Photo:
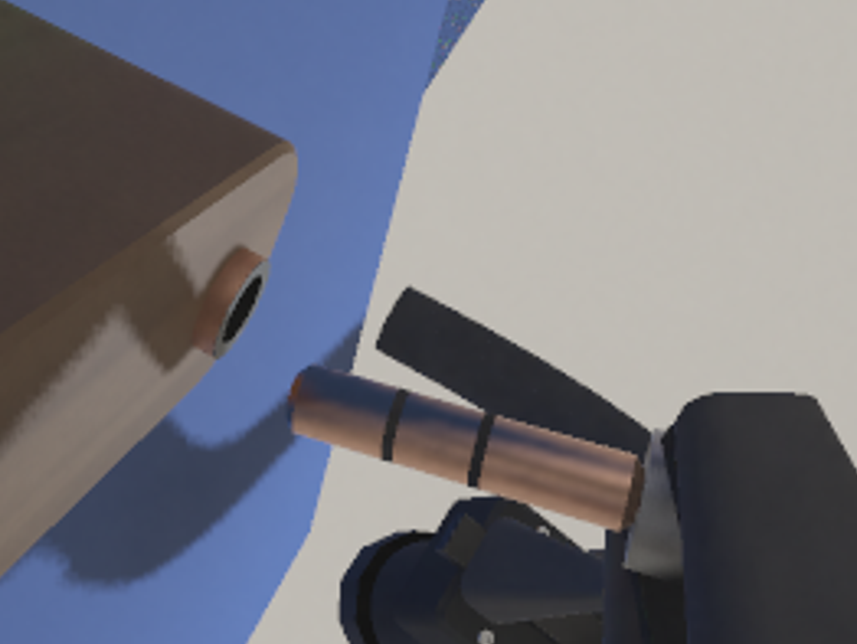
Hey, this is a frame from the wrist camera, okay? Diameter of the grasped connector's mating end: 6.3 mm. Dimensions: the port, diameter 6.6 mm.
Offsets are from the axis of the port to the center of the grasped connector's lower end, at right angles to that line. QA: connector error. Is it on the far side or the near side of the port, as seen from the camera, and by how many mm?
Far side, 6 mm
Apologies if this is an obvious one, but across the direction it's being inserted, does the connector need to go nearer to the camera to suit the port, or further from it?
nearer
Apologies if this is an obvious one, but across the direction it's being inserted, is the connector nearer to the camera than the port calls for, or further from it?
further
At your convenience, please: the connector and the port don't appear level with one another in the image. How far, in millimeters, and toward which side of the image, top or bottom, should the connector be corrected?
Toward the top, 4 mm
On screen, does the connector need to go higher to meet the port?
Yes
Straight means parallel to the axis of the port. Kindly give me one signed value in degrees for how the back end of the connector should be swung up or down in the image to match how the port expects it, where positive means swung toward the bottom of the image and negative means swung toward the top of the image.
+12°
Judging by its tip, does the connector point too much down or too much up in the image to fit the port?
down
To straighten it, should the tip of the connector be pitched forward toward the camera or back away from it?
The tip should be pitched forward toward the camera.
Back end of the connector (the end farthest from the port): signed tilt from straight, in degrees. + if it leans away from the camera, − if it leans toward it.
-5°
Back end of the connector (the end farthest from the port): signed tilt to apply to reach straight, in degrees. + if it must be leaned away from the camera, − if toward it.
5°
